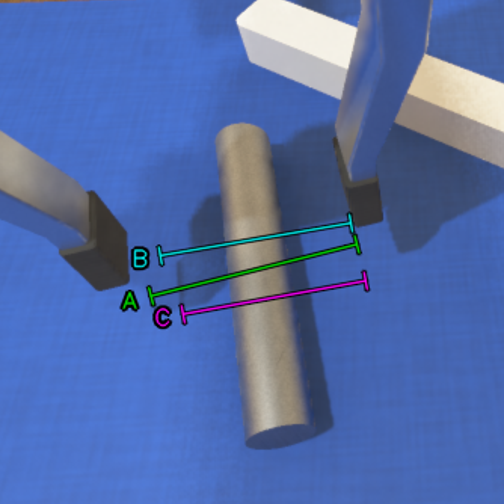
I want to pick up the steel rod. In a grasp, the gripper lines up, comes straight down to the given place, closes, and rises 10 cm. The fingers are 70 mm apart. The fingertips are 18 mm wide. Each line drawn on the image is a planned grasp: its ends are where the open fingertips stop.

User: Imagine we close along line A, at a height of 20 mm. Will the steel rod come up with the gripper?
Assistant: No
